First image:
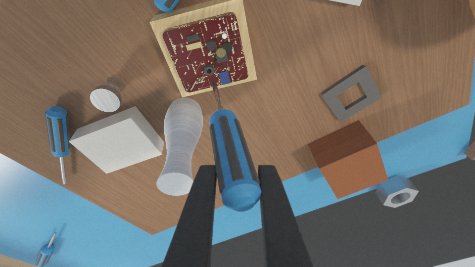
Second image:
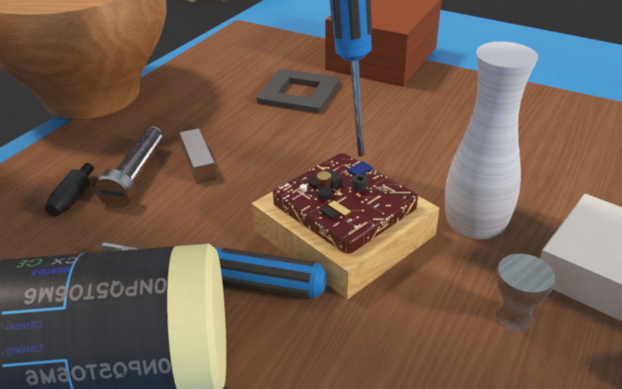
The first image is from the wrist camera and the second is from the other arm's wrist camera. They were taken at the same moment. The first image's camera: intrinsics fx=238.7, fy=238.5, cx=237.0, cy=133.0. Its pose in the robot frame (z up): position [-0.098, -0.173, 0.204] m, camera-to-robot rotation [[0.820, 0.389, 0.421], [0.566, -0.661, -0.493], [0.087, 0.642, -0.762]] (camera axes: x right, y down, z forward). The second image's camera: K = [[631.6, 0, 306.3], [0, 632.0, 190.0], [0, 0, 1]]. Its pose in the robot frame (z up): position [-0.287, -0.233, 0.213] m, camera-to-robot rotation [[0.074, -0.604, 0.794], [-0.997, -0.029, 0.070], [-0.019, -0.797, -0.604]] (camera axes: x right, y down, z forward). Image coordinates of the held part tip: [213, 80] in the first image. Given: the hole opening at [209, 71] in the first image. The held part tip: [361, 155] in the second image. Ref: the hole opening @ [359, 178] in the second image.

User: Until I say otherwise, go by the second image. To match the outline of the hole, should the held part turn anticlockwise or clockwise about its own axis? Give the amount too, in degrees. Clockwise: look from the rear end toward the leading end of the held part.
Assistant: Unclear from this view: somewhere between 29 degrees clockwise and 20 degrees anticlockwise. A closer look or another angle would help.
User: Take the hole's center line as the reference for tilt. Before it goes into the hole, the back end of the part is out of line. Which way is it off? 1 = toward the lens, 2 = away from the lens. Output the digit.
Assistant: 2
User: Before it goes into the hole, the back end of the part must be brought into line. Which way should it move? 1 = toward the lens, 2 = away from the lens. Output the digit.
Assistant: 1
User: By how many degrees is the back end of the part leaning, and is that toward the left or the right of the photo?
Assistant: 5°, toward the left.
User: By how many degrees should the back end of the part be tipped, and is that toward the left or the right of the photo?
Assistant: 5°, toward the right.
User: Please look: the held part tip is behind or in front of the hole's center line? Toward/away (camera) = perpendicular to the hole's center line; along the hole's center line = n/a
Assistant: Behind
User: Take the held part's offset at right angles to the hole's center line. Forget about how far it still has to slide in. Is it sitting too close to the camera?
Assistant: No
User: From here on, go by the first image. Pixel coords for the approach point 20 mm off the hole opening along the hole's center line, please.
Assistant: [209, 85]
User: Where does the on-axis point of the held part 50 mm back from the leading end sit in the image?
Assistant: [223, 123]
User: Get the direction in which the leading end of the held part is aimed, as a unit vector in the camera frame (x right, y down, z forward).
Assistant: [-0.18, -0.60, 0.78]
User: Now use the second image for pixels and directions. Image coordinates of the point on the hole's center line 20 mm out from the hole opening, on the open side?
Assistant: [361, 140]
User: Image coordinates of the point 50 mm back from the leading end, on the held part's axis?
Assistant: [353, 45]
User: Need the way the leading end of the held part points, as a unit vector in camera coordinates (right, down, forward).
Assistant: [0.11, 0.83, 0.55]
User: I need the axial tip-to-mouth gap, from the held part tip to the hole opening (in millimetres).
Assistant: 10.2 mm
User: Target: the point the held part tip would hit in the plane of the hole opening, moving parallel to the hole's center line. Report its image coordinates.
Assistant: [360, 174]
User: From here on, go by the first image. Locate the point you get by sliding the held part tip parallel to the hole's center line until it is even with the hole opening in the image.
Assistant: [213, 73]
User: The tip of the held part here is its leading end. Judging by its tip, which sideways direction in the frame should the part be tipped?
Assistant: Right
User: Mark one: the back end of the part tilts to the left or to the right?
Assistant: right
